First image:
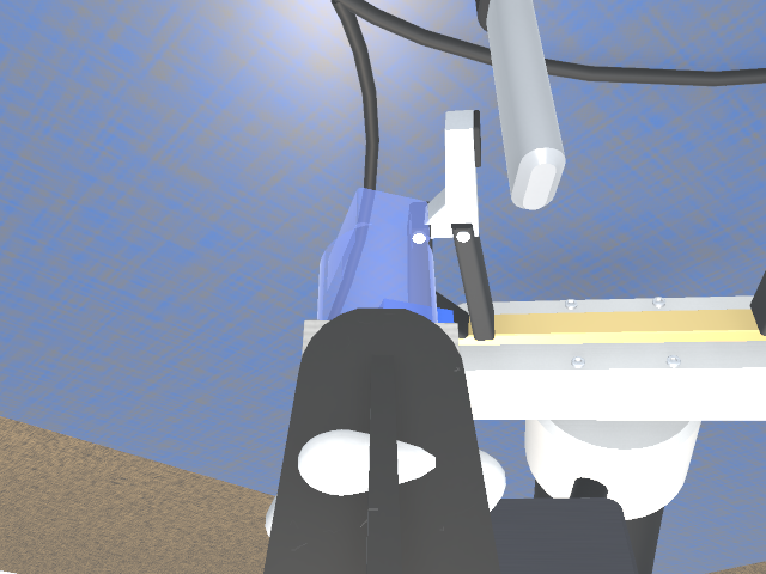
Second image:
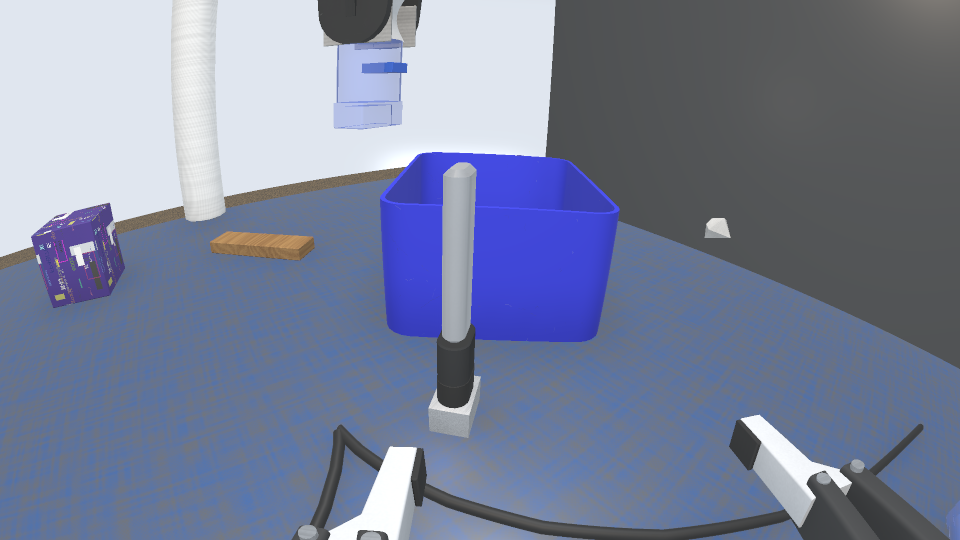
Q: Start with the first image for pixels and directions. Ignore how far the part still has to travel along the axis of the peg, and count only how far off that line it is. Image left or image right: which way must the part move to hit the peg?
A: Image right
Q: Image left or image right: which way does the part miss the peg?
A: Image left
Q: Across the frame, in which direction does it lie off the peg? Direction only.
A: left
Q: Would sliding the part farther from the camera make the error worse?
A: No
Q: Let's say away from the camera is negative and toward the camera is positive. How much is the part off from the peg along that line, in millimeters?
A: +5.4 mm
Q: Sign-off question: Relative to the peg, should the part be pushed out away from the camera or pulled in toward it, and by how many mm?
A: Out away from the camera, 5.4 mm
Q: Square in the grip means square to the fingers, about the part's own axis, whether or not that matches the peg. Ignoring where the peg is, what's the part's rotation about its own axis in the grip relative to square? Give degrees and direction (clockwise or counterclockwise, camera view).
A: 15° clockwise
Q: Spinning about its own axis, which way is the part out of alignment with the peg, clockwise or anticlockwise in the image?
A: It's out clockwise.
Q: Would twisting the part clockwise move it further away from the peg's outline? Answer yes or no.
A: Yes
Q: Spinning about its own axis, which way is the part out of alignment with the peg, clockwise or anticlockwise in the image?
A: It's out clockwise.
